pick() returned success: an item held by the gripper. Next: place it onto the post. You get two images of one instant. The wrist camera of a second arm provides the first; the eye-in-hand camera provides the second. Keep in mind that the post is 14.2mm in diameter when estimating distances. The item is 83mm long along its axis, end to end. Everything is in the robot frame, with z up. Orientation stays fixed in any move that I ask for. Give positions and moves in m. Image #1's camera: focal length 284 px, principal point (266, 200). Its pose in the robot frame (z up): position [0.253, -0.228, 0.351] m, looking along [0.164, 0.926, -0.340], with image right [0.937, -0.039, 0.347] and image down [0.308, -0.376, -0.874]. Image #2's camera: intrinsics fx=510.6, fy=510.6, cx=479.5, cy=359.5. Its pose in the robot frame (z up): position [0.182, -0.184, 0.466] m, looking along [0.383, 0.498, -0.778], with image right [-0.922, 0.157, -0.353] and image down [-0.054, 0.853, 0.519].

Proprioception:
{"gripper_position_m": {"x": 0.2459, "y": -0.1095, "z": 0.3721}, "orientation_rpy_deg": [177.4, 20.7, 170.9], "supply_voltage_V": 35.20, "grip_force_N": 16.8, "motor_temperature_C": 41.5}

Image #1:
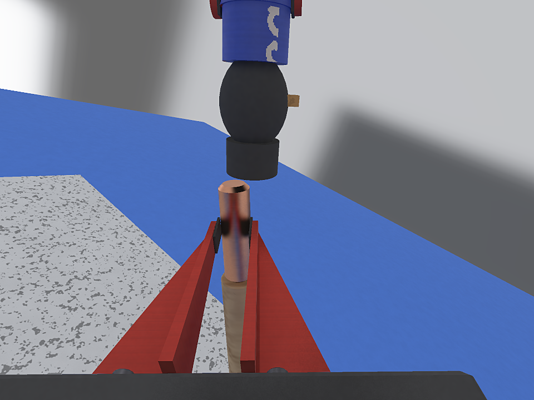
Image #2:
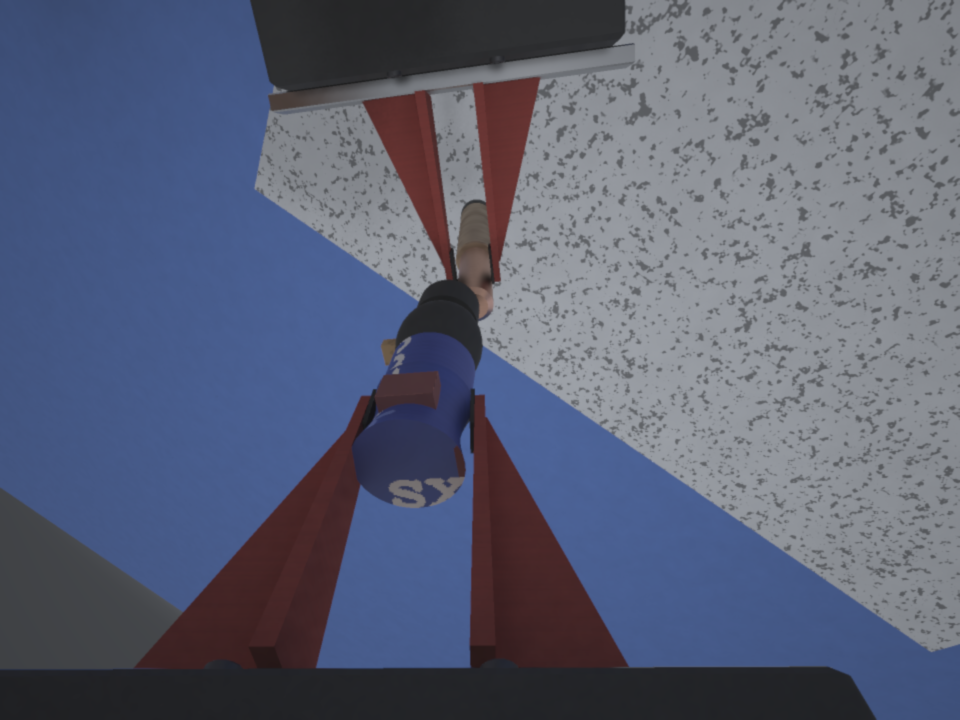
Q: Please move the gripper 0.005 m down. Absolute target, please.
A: {"x": 0.2459, "y": -0.1095, "z": 0.3671}
